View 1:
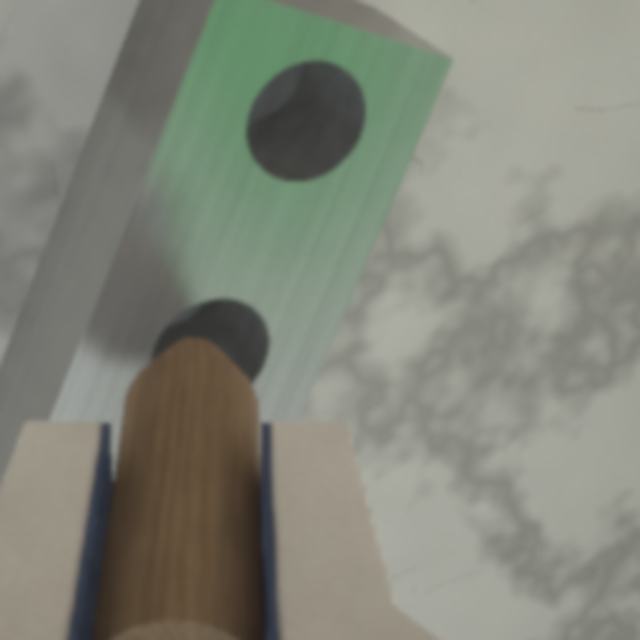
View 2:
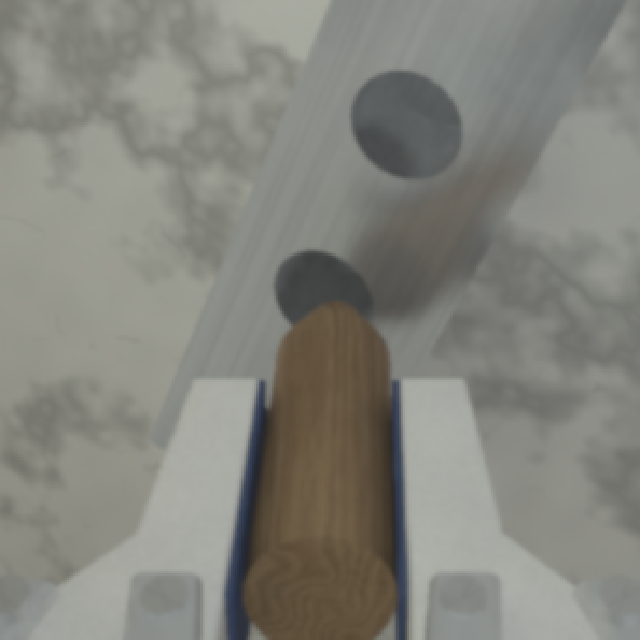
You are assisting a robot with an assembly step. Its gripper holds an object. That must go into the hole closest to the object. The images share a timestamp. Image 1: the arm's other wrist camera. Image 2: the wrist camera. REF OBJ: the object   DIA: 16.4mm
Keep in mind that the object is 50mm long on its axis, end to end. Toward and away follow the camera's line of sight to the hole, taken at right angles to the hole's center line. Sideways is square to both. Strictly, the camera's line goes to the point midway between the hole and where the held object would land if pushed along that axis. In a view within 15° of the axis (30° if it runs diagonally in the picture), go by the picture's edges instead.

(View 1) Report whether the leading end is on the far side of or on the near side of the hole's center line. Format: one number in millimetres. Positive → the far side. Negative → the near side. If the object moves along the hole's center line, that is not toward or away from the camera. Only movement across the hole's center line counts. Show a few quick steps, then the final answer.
View 1: leading end at [194, 361], hole at [211, 354]
View 2: leading end at [335, 321], hole at [322, 298]
Let g be the gap along the axis, d the offset away from view 1's camera, and s the offset to the right in view 1
s ≈ -2.3 mm
In view 1 it looks -0.5 mm out along the axis: 0.63 g + 0.78 d + 0.01 s = -0.5
In view 2 it looks 1.5 mm out along the axis: 0.64 g - 0.43 d + 0.63 s = 1.5
Solving: g = 2.7 mm, d = -2.8 mm
Answer: -2.8
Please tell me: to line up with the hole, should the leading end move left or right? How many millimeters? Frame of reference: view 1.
2.3 mm right
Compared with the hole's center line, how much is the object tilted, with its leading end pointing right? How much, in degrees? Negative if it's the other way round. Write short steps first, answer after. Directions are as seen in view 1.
Leading end at [194, 361]
30 mm back along its center line: [184, 532]
If it were straight, that would be at [283, 518]
The difference has a component of 92.1 px left
At about 9.68 px/mm, that's 92.1 / 9.68 = 9.5 mm
Its rear end leans asin(9.5 / 30) = 18° that way, so its leading end points right
Answer: 18
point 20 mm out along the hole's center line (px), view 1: [267, 449]
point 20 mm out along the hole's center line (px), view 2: [266, 376]
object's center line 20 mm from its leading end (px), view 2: [330, 409]
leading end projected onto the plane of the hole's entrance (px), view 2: [342, 311]
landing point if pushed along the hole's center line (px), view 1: [187, 349]
